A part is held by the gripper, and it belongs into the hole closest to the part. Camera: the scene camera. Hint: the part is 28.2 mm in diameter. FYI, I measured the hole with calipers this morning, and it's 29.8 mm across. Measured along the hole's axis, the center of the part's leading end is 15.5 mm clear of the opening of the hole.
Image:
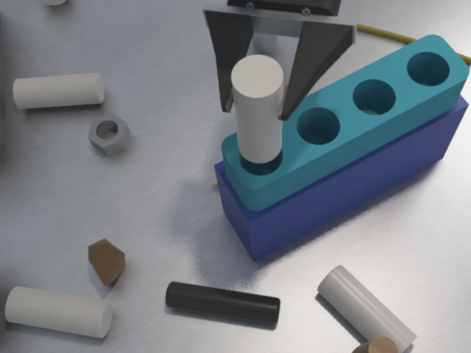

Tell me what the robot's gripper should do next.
It's lined up and straight, so guide it straight in.
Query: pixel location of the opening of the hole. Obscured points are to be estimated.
[260, 155]
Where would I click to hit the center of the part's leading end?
[259, 144]
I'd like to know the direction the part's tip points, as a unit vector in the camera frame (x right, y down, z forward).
[0.05, 0.43, 0.90]
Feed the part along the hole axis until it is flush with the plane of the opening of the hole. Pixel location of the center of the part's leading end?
[260, 155]
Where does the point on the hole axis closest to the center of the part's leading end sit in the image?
[260, 144]
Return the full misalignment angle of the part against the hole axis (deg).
1
